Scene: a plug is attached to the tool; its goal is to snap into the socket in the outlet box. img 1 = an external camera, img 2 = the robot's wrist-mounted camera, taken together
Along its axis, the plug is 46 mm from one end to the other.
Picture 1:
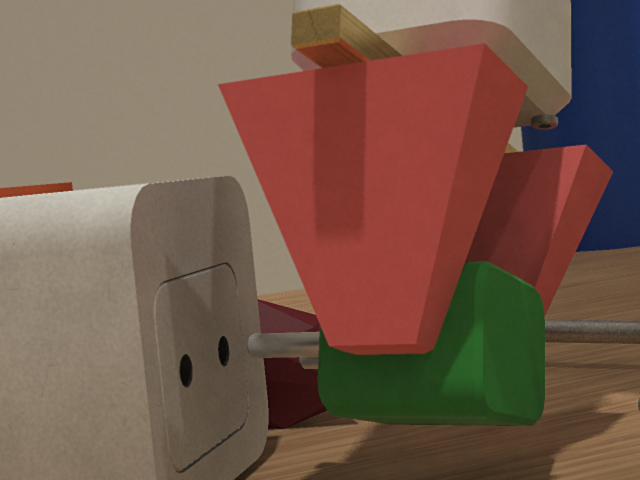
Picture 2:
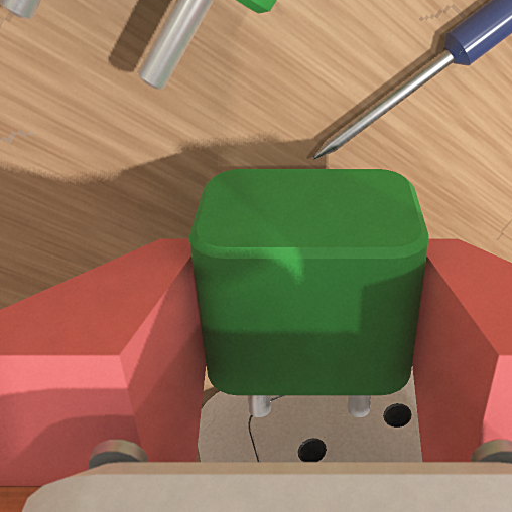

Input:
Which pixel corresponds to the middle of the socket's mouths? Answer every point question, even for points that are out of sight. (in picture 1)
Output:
(205, 360)

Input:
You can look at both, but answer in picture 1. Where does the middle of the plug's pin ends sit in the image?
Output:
(278, 352)

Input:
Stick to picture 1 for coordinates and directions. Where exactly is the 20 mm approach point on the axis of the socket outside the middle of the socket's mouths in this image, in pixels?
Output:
(310, 355)

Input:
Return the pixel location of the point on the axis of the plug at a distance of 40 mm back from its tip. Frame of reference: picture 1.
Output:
(481, 347)

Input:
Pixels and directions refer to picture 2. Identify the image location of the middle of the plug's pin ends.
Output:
(309, 410)

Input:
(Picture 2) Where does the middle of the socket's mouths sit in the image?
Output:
(355, 432)

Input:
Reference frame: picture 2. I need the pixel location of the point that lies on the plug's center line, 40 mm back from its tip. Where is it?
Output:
(309, 238)

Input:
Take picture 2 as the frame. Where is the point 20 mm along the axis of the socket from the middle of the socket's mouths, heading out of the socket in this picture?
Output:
(338, 369)

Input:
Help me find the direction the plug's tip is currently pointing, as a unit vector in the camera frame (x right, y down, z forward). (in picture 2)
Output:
[0.00, 0.83, 0.56]

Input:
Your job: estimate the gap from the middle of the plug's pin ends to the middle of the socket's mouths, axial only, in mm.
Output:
12 mm

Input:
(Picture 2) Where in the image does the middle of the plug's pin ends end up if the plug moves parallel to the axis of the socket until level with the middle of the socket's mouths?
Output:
(320, 445)

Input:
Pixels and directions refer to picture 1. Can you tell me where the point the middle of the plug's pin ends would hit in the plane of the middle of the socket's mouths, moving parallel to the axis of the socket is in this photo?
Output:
(220, 355)

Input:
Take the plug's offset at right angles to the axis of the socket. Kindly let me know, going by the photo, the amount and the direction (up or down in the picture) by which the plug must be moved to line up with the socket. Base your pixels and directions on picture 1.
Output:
Down, 1 mm

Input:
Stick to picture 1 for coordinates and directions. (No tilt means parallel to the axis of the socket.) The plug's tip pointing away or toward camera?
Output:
away

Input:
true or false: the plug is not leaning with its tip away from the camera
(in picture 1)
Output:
false

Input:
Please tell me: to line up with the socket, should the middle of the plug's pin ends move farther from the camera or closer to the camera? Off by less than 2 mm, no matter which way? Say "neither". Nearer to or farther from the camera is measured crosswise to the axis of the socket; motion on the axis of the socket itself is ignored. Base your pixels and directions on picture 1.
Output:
closer

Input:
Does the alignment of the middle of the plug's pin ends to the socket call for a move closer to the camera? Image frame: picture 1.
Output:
yes

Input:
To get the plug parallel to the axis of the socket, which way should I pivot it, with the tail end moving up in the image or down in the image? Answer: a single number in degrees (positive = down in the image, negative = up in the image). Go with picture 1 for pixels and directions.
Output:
-1

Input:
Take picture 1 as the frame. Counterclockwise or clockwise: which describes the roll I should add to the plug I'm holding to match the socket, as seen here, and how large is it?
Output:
Counterclockwise, 18°.

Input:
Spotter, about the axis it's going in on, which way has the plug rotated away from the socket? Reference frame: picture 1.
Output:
Clockwise
